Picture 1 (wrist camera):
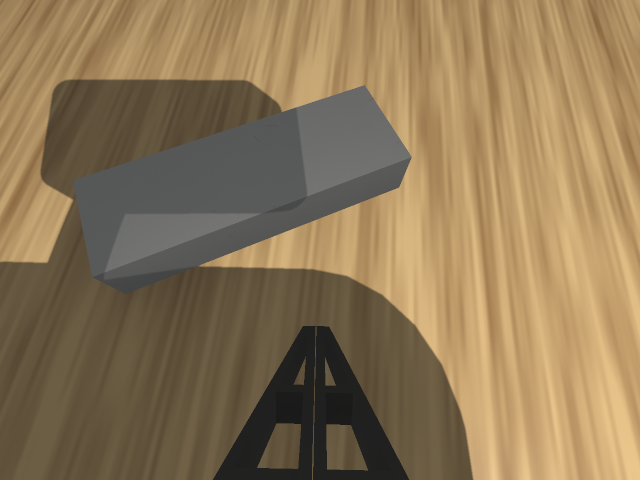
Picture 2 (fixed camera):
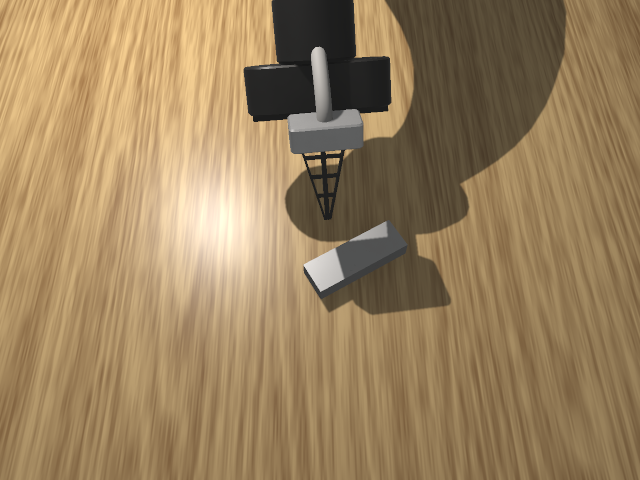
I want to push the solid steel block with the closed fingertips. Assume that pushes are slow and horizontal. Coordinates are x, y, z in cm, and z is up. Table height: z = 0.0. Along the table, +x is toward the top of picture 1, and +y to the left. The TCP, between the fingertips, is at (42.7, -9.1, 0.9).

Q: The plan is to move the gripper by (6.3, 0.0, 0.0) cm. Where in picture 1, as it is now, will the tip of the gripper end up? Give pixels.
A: (317, 149)

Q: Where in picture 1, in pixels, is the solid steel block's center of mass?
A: (251, 184)

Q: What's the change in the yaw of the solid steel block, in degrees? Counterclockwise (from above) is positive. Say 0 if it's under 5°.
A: 25

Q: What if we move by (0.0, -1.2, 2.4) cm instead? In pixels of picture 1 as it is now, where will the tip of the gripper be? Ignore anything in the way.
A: (370, 320)

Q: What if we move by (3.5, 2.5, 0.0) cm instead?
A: (237, 222)

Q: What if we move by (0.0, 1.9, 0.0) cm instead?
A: (247, 336)

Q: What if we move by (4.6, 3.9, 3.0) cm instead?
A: (157, 128)
